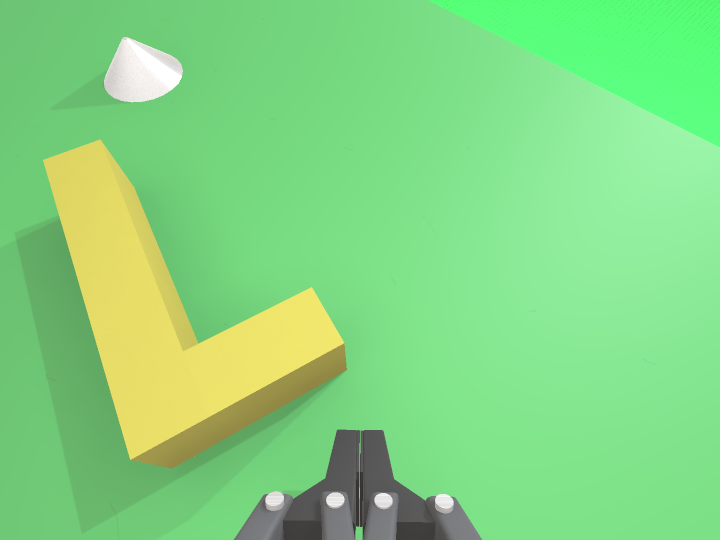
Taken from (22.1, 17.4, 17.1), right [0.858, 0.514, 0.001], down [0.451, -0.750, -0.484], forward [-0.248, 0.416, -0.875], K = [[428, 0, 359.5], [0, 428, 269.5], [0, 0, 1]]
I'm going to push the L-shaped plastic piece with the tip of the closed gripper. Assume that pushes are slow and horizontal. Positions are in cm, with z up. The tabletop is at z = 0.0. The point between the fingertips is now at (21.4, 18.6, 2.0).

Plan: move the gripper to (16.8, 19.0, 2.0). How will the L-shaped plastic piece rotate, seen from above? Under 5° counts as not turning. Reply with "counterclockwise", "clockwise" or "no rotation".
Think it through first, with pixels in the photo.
The push goes from (359, 455) to (254, 374).
In the photo, it goes mostly left.
The center of mass is at (166, 305). Projected to the push's height, it's at (163, 301).
The push's line passes through the center of mass.
Pushing left, through the center of mass, slides it with almost no turn.
Answer: no rotation
